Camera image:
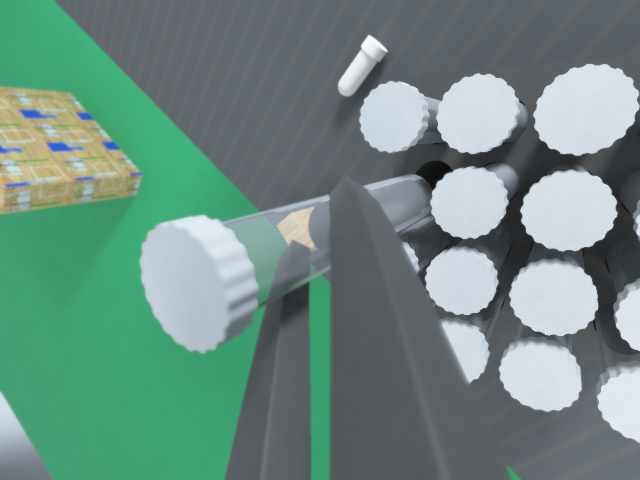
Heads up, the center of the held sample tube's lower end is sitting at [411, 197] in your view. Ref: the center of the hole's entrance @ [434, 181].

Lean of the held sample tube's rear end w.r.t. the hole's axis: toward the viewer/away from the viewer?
away
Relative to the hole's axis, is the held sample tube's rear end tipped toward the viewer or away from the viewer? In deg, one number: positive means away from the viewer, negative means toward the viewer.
+2
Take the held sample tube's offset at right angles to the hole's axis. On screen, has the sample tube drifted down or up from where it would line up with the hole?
Down
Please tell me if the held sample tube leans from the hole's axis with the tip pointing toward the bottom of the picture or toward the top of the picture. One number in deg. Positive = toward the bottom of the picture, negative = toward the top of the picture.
0
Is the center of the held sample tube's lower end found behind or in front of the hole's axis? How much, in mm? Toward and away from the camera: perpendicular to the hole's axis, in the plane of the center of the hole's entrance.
1.8 mm in front
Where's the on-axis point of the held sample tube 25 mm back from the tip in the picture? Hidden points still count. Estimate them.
[387, 207]
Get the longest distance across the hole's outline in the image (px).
42
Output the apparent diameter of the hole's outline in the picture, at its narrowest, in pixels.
40
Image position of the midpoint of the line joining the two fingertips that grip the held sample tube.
[319, 221]
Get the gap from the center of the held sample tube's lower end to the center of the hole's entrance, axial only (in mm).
44.5
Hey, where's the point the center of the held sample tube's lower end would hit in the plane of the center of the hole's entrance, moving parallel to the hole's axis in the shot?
[440, 186]
